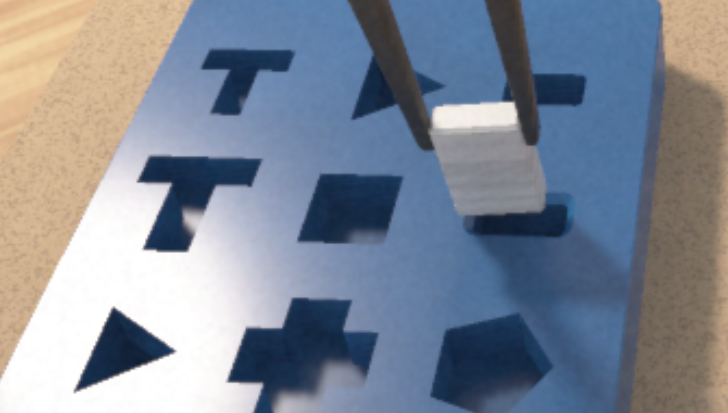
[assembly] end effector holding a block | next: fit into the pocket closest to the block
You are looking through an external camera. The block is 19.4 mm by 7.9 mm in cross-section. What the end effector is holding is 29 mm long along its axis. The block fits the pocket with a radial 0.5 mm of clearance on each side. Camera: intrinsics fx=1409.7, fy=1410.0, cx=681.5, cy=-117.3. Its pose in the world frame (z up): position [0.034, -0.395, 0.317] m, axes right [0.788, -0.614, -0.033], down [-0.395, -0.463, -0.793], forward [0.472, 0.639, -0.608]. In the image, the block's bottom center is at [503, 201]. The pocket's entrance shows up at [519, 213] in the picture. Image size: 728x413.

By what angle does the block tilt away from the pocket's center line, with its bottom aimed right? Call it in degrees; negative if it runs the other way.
+5
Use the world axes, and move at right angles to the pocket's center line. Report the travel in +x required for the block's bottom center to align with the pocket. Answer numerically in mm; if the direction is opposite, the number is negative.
+2
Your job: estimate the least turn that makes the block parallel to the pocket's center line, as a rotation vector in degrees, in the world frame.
[1, 5, 0]
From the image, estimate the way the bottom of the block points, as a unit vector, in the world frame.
[0.09, -0.02, -1.00]
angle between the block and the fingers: 0°
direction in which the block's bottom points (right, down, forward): [0.12, 0.77, 0.63]
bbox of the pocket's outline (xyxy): [470, 196, 568, 231]
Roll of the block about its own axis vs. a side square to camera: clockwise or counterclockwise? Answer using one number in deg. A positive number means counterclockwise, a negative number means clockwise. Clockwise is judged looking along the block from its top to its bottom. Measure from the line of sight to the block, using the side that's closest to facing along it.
-21
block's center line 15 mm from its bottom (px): [489, 158]
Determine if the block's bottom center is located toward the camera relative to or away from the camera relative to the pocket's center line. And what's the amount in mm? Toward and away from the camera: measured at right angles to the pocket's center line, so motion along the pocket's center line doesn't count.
2 mm away
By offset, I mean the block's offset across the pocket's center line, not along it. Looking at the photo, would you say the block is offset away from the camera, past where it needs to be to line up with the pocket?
Yes
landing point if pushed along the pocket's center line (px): [504, 209]
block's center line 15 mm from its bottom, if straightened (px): [495, 155]
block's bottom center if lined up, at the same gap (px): [518, 206]
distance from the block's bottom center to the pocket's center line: 4 mm
